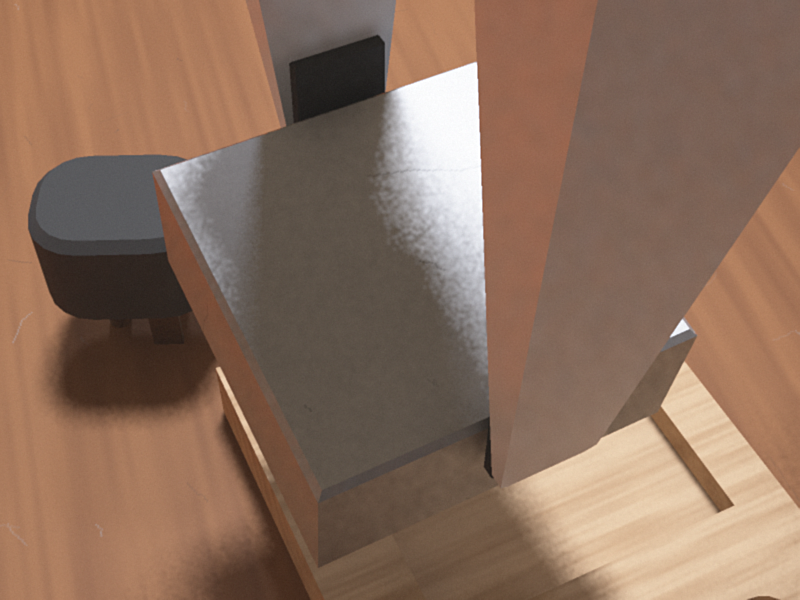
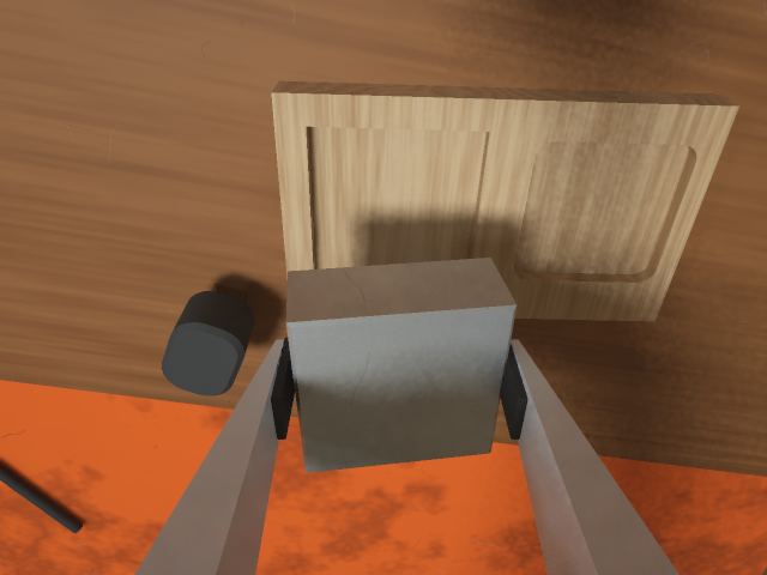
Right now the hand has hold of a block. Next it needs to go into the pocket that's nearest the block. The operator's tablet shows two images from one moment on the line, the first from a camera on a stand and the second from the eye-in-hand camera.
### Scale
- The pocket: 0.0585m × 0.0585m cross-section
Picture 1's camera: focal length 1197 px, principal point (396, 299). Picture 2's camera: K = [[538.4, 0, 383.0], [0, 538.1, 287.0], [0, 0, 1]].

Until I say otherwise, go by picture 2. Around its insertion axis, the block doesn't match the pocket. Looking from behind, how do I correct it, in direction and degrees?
Clockwise by 2°

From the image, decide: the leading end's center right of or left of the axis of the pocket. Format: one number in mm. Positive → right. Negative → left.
-2.5

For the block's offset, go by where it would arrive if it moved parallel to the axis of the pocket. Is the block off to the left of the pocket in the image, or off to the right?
It's off to the left.

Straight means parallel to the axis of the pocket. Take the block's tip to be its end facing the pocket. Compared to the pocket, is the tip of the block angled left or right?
Left.

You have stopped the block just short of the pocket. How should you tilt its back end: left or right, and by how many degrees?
Left, 7°

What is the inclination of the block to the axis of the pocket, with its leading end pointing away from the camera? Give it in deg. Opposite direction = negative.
-1

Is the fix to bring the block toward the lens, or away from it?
Toward the lens, 22.5 mm.

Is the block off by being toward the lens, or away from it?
Away from the lens, 22.5 mm.
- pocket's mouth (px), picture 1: (514, 439)
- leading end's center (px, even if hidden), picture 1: (406, 337)
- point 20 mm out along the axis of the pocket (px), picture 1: (523, 377)
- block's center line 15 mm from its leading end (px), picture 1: (412, 284)
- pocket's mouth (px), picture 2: (394, 212)
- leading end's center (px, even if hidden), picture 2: (389, 340)
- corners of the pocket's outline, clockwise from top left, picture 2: (305, 126), (489, 131), (468, 284), (314, 280)
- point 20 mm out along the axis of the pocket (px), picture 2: (395, 240)
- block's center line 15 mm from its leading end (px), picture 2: (397, 374)
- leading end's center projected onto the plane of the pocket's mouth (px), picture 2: (388, 267)
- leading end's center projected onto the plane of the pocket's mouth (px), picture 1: (402, 478)

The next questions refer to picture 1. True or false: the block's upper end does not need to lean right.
true

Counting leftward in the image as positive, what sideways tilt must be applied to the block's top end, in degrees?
3°
